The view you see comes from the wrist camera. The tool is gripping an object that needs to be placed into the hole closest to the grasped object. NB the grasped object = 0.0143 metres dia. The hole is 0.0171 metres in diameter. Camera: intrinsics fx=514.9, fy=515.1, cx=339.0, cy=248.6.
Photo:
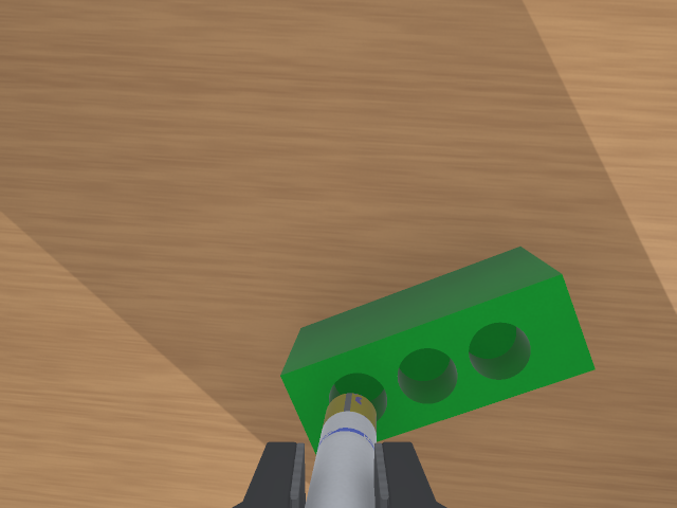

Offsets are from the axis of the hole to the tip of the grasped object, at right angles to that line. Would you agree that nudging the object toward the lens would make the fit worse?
No
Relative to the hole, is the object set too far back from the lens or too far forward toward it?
Too far back from the lens, 1.2 mm.
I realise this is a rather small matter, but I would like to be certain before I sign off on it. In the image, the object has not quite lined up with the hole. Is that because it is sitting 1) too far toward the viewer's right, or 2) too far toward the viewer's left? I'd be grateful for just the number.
2
